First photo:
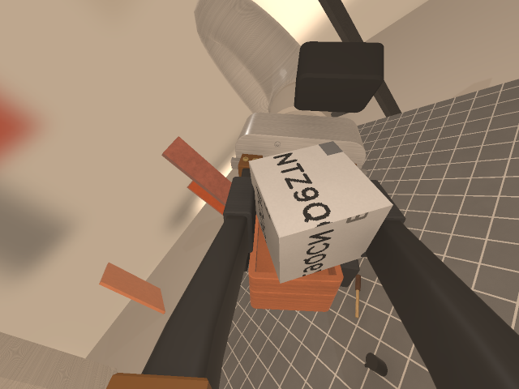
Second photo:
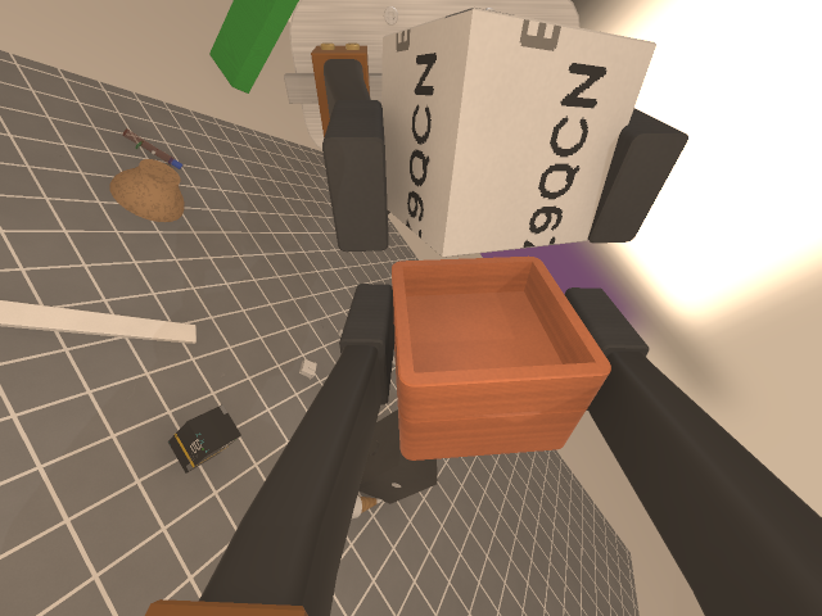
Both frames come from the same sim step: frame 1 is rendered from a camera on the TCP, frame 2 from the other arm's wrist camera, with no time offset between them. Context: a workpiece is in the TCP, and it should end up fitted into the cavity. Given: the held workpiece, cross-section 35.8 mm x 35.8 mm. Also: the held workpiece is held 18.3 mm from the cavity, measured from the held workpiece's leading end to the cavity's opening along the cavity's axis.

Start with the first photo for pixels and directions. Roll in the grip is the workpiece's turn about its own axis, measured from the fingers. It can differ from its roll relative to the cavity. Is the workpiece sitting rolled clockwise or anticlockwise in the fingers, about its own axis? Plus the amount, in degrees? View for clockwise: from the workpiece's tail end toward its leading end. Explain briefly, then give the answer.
Across its leading end, its midline runs from (266, 245) to (339, 224)
Square in the fingers, that would run from (265, 234) to (344, 234)
So it's rolled about 18° anticlockwise
Answer: anticlockwise, 18°
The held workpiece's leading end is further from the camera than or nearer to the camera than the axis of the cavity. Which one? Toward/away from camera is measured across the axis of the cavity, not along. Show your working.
The first photo: leading end at (303, 234), cavity at (292, 241)
The second photo: leading end at (473, 221), cavity at (484, 306)
Let g be the gap along the axis, d the offset away from the first photo's camera, and s the offset to the right in the first photo
s ≈ 5.0 mm
In the first photo it looks 4.0 mm out along the axis: 0.64 g + 0.77 d - 0.02 s = 4.0
In the second photo it looks 19.9 mm out along the axis: 0.77 g - 0.63 d - 0.09 s = 19.9
Solving: g = 18.3 mm, d = -9.9 mm
Answer: nearer
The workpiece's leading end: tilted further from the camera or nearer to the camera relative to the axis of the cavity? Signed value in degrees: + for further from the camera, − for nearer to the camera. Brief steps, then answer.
If it were straight, the workpiece would be seen about 42° from end-on
It's seen about 32° from end-on
Its tail end leans 42 - 32 = 10° nearer to the camera, so its leading end points further from the camera
Answer: 10
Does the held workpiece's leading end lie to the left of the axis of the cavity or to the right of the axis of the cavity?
right
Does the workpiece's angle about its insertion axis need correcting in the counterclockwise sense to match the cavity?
No.
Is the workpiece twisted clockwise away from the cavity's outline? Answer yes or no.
No
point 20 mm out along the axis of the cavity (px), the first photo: (296, 215)
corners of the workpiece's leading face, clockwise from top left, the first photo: (256, 215), (321, 197), (361, 257), (280, 283)
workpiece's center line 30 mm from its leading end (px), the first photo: (310, 189)
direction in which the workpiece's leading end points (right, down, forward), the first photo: [0.08, 0.67, 0.73]
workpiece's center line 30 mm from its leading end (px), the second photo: (499, 70)
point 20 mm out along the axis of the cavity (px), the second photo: (498, 236)
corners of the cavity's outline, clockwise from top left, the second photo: (402, 266), (532, 261), (596, 362), (414, 373)
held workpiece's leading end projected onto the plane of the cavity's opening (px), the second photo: (465, 282)
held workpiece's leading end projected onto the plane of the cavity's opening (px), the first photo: (299, 257)
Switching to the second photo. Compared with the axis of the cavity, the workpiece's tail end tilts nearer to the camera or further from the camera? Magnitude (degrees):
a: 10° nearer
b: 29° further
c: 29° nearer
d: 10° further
d
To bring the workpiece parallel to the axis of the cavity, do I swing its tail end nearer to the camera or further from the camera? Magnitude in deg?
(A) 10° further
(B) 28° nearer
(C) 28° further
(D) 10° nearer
D
